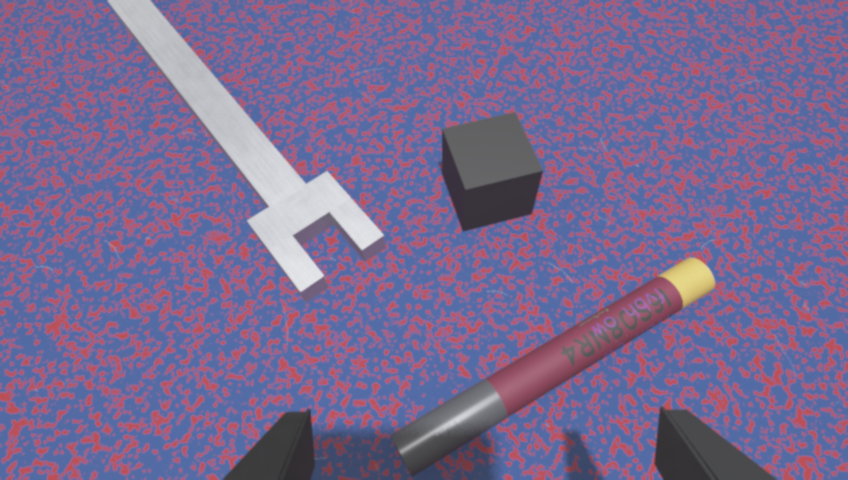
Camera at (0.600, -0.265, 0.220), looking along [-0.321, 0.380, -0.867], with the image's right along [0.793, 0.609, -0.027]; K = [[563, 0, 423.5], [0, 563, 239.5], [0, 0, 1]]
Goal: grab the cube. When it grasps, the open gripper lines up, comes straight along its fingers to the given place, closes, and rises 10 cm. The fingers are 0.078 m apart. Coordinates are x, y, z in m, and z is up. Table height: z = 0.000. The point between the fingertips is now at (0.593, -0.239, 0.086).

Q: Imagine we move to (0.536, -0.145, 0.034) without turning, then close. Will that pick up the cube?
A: No.

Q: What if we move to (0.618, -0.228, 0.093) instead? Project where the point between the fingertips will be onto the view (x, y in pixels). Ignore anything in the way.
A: (615, 458)

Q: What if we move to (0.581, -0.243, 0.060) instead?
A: (433, 439)

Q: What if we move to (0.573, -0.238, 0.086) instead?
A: (417, 380)
